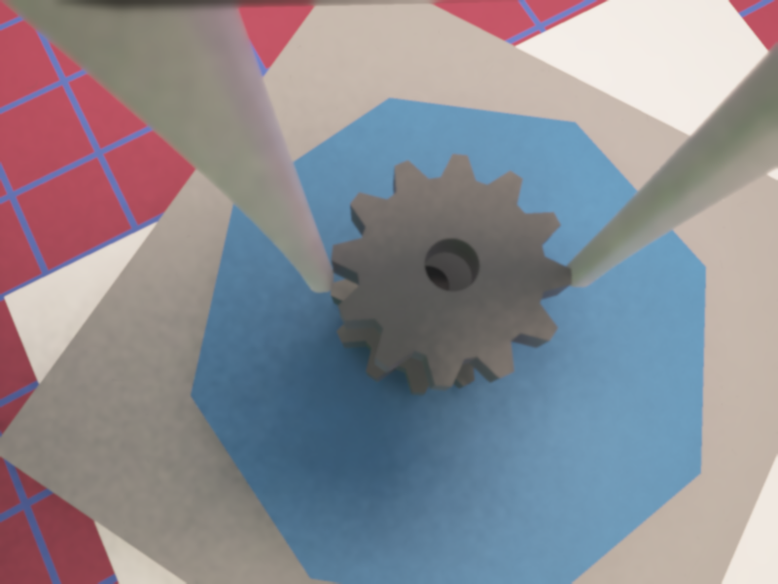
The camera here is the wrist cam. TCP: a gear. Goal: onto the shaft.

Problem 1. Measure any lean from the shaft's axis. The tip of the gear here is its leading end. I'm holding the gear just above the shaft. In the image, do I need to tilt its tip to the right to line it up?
Yes

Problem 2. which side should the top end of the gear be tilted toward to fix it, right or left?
left

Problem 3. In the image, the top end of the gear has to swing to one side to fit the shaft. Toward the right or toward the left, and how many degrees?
Toward the left, 2°

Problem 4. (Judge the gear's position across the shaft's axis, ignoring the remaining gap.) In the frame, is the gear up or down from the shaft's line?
It's down from the line in the frame.

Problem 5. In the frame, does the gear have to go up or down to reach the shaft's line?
It has to go up in the frame.

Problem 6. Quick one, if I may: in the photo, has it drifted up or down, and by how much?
Down, 2 mm

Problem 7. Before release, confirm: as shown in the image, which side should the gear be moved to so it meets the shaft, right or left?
Left
